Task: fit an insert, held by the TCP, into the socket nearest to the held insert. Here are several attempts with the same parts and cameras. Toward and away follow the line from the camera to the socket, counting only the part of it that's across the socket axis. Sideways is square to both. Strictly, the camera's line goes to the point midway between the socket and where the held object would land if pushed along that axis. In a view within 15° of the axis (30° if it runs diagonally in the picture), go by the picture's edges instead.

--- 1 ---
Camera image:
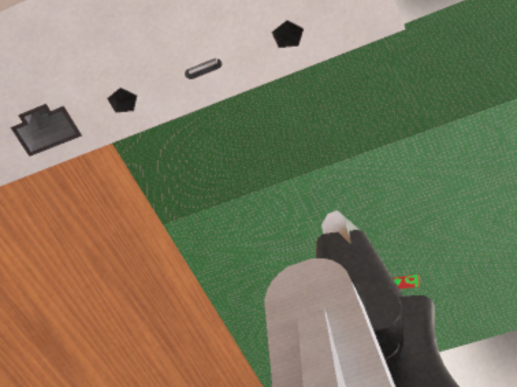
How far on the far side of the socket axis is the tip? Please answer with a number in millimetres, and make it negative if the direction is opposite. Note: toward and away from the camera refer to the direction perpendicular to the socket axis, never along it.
2
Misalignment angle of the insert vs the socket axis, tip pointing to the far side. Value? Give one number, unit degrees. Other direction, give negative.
-1
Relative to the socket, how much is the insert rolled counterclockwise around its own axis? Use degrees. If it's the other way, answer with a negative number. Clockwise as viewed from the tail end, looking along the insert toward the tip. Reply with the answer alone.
-15
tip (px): (335, 216)
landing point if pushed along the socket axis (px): (286, 45)

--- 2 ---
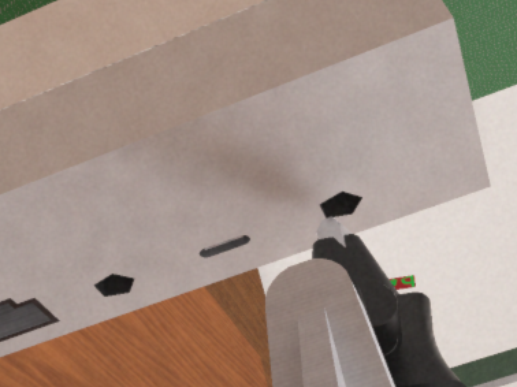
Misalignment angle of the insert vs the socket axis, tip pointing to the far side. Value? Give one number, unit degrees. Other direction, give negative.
17
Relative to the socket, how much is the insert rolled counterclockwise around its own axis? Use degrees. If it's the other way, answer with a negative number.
-11
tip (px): (329, 223)
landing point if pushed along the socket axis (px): (323, 207)

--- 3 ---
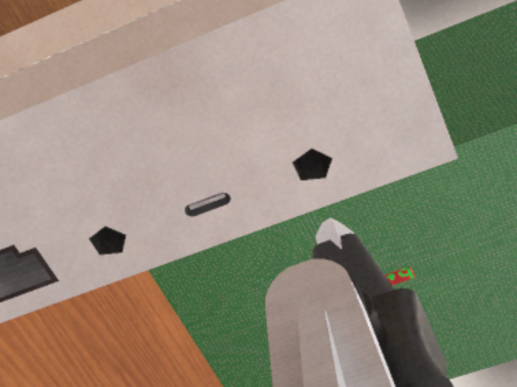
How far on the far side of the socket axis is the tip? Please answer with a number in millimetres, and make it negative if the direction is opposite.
0
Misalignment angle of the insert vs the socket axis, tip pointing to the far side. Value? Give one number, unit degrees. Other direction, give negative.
0
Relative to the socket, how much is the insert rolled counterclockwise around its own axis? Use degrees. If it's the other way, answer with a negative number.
0
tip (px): (330, 224)
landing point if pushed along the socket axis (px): (312, 165)
